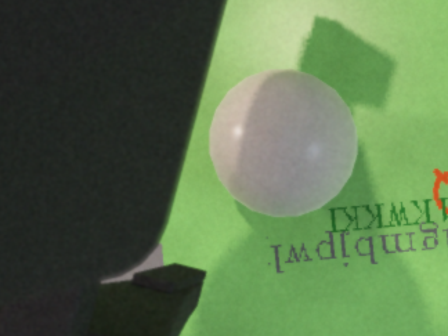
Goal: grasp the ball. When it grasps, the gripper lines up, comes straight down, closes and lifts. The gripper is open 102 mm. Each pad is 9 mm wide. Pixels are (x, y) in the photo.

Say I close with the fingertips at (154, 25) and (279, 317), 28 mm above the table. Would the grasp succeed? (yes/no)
no
